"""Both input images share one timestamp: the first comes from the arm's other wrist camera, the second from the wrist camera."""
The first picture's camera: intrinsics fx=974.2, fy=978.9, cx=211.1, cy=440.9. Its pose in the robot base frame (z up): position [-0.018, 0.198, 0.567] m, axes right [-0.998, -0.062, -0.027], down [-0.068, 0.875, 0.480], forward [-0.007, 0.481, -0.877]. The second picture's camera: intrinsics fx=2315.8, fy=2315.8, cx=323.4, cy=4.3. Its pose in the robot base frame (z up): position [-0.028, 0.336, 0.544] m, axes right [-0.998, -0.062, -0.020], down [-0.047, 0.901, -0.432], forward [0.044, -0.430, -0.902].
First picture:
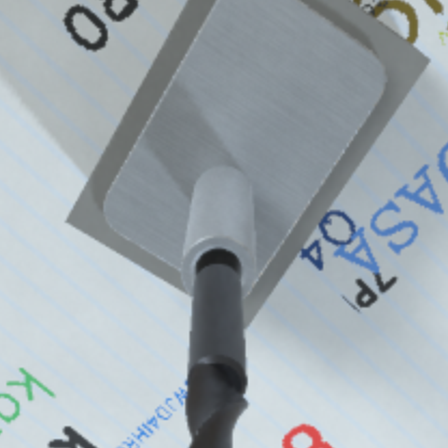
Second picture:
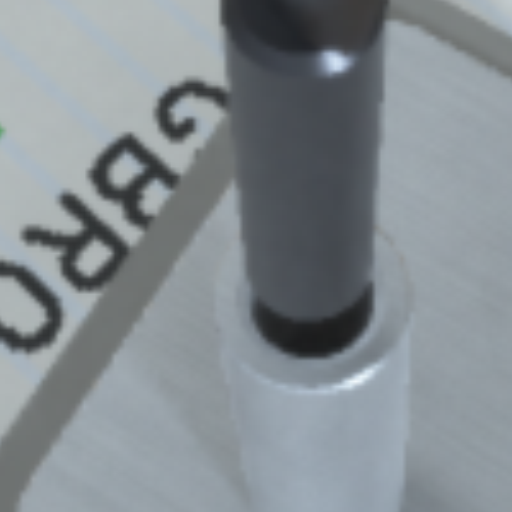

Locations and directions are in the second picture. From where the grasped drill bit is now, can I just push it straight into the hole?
Yes. It's lined up and straight, so push it straight in.
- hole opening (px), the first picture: (218, 272)
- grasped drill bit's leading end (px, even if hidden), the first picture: (217, 285)
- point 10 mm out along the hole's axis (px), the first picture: (217, 287)
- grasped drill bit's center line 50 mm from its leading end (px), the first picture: (217, 381)
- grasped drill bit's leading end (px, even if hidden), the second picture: (308, 262)
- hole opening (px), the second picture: (311, 294)
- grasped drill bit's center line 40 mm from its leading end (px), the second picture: (305, 68)
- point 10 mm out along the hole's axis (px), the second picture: (308, 256)
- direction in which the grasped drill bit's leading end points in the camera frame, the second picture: [0.00, 0.43, 0.90]
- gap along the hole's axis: 8.7 mm
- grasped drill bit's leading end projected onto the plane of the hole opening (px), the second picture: (311, 295)
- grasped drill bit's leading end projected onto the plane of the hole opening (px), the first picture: (218, 273)
